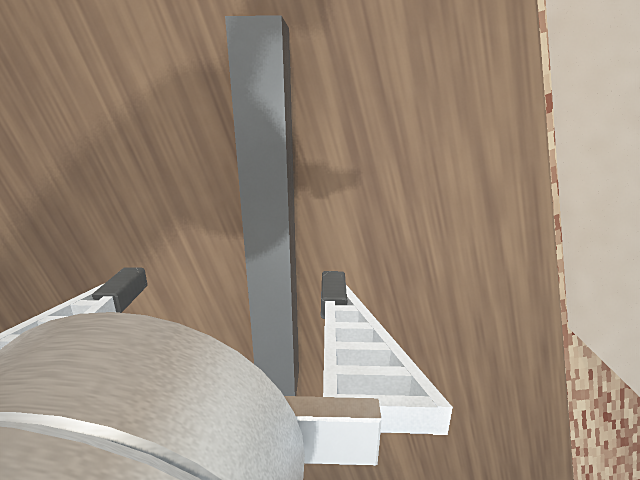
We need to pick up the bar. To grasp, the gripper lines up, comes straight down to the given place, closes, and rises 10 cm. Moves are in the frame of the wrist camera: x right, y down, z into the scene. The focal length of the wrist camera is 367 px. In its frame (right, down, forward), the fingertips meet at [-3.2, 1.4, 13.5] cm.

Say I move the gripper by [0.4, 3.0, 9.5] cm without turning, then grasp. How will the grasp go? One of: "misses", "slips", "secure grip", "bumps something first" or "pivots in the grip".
secure grip
